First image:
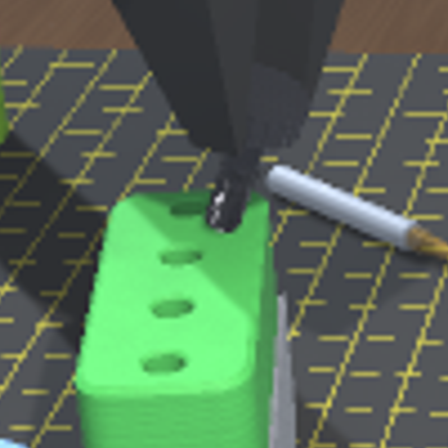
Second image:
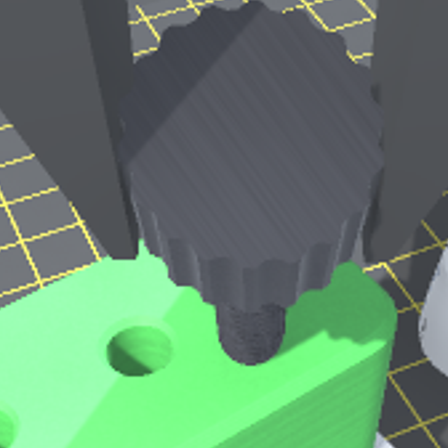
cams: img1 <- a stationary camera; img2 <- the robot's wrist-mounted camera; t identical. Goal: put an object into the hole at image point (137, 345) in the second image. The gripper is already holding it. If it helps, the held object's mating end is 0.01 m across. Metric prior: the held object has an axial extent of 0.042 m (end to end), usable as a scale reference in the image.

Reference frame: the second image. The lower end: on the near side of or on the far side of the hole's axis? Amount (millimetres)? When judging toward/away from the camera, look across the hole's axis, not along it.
2.8 mm to the near side
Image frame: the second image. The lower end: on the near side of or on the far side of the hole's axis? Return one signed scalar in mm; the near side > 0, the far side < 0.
2.8
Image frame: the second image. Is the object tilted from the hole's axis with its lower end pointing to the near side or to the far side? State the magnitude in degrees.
23.2 degrees to the far side
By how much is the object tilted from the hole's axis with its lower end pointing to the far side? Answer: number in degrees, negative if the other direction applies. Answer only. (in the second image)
23.2
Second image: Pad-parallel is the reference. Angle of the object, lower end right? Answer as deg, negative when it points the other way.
0.0
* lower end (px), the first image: [222, 220]
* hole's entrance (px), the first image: [180, 254]
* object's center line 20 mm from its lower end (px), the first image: [242, 161]
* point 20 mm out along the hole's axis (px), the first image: [172, 183]
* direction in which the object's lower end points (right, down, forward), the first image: [-0.25, 0.70, 0.67]
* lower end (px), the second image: [250, 334]
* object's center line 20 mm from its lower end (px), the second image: [251, 263]
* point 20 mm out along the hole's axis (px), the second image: [107, 223]
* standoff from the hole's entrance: 1.9 mm
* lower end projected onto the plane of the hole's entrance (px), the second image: [251, 344]
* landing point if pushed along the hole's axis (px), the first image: [223, 227]
